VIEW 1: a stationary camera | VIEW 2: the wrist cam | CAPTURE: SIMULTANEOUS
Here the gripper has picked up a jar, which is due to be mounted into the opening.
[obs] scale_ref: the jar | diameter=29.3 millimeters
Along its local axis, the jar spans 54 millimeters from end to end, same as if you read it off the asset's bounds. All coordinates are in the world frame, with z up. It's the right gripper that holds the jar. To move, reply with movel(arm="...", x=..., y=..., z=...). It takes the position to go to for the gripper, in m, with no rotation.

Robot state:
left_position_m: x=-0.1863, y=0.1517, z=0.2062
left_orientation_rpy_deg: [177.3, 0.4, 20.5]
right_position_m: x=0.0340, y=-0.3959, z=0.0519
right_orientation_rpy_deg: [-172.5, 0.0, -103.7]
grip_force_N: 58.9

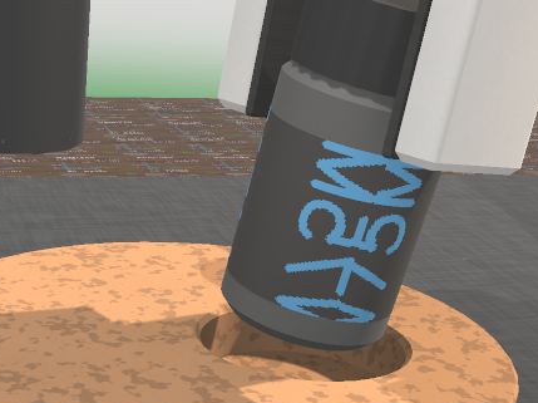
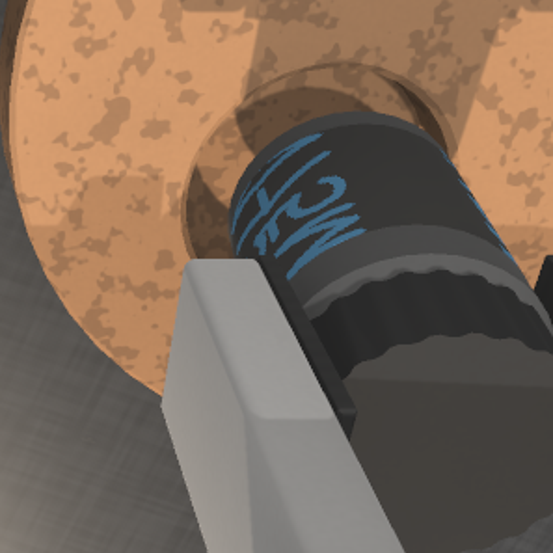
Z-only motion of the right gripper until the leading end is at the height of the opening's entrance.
movel(arm="right", x=0.0340, y=-0.3959, z=0.0487)

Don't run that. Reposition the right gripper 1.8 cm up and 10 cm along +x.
movel(arm="right", x=0.1340, y=-0.3959, z=0.0699)
